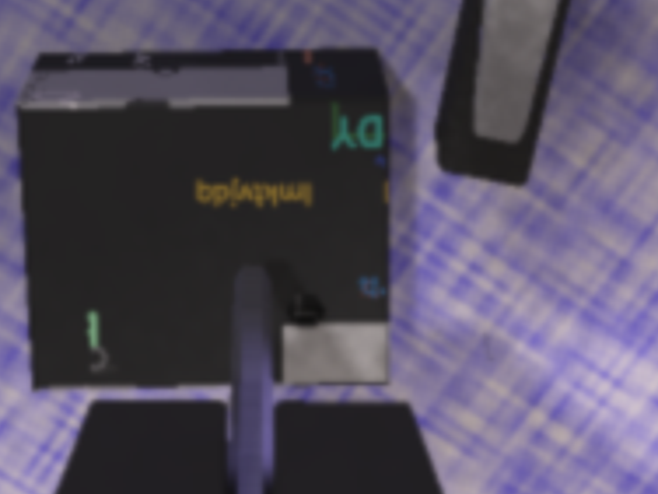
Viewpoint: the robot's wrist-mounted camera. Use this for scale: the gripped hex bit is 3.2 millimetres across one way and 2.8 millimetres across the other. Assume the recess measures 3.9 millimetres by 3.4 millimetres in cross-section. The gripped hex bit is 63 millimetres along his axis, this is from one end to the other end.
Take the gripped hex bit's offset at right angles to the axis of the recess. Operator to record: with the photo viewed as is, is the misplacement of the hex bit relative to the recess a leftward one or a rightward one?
Leftward

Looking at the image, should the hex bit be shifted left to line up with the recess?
No

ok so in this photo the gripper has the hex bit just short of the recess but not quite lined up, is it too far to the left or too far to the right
too far to the left

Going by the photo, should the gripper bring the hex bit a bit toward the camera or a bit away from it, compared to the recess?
A bit away from the camera, 7.5 mm.

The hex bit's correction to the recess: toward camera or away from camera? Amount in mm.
Away from camera, 7.5 mm.

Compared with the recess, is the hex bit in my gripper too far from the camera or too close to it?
It's too close to the camera.
